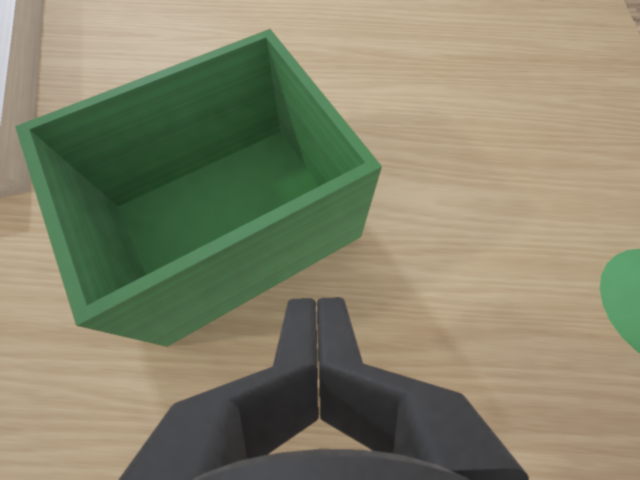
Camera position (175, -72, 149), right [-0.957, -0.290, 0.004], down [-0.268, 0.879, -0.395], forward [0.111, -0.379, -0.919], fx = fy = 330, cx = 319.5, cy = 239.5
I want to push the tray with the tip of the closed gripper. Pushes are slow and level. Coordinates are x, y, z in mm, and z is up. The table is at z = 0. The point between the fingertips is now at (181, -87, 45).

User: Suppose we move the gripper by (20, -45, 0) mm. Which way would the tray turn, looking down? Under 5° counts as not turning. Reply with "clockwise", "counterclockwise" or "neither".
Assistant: counterclockwise
